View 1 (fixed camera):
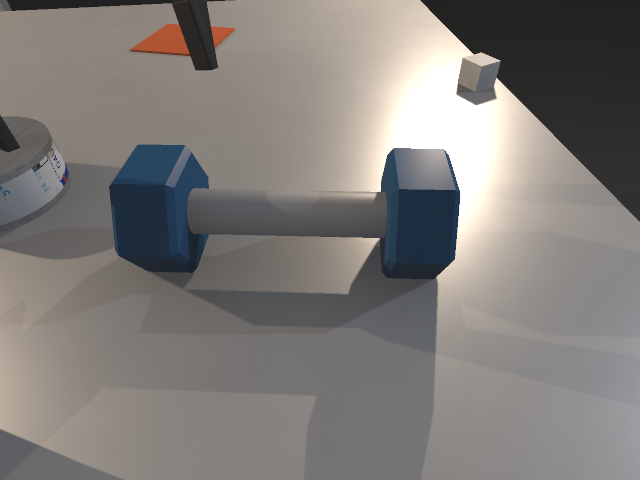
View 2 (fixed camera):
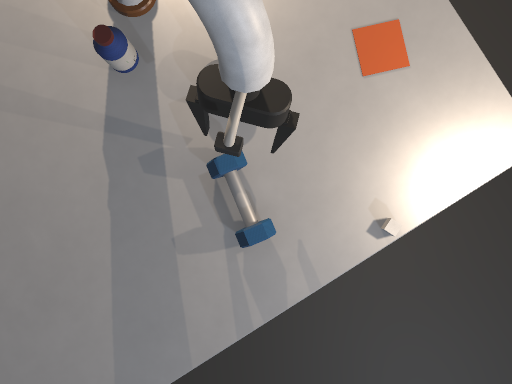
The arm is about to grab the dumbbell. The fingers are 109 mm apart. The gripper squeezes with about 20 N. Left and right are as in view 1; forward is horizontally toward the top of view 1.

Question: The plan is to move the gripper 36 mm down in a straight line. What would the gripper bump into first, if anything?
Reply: Nothing
